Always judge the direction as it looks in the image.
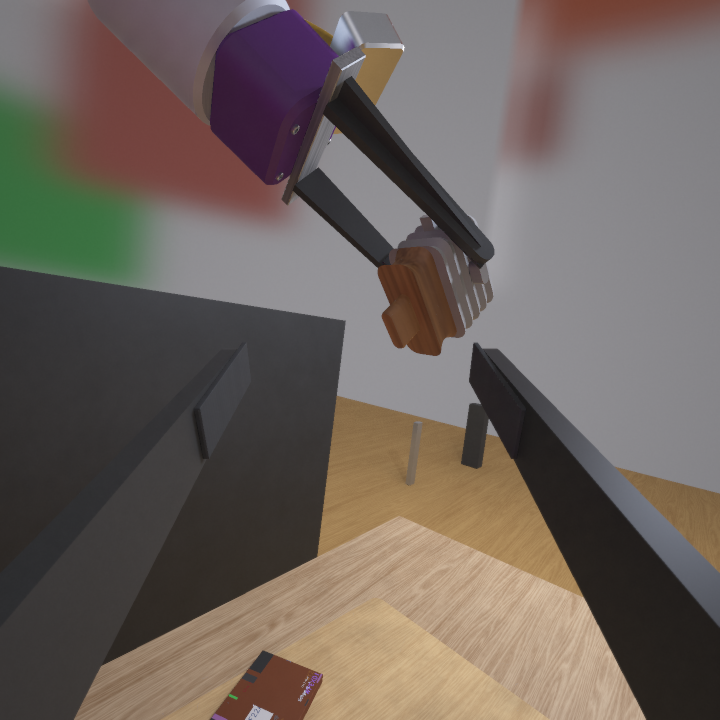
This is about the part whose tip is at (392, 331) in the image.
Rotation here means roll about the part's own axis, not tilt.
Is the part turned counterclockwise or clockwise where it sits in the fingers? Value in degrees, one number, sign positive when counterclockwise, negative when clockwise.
-31
